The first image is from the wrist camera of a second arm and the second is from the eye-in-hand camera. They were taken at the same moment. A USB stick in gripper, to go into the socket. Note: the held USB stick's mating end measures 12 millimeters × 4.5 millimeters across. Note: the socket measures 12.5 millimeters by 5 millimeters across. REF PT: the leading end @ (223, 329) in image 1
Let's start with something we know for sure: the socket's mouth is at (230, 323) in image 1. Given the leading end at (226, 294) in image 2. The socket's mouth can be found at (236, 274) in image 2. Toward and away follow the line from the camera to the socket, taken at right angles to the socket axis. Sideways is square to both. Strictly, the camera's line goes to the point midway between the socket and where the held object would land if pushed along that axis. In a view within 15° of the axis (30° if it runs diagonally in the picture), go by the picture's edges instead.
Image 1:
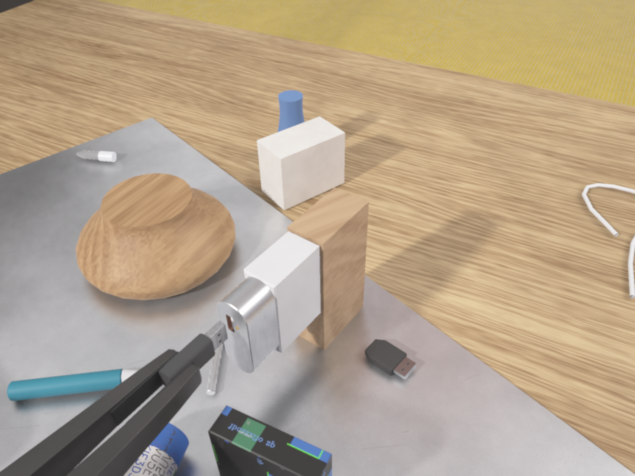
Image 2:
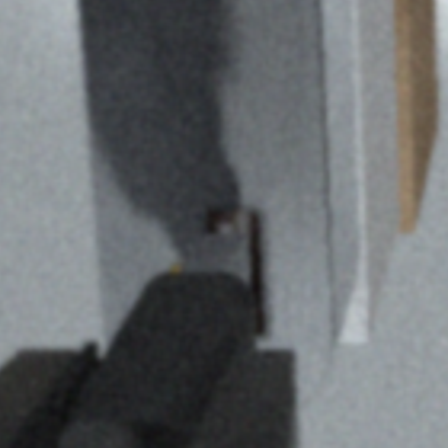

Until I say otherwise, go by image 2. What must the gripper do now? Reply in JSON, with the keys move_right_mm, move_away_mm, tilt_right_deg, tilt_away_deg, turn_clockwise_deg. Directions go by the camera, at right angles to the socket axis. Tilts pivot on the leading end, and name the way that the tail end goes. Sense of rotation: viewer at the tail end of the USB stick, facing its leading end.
{"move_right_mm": 0.0, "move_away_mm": -0.1, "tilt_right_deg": 0, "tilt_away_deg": 0, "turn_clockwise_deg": 0}
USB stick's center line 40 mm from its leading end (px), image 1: (167, 380)
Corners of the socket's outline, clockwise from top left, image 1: (225, 313), (232, 317), (235, 333), (228, 328)
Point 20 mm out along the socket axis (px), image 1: (204, 347)
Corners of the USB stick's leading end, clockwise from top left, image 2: (198, 232), (248, 232), (254, 355), (206, 355)
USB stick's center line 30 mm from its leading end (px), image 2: (158, 438)
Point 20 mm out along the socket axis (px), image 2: (195, 359)
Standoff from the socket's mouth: 5.1 mm
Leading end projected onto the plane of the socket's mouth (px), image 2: (236, 275)
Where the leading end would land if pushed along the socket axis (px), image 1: (230, 323)
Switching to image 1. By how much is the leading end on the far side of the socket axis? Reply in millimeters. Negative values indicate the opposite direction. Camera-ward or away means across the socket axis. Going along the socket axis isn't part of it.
0.0
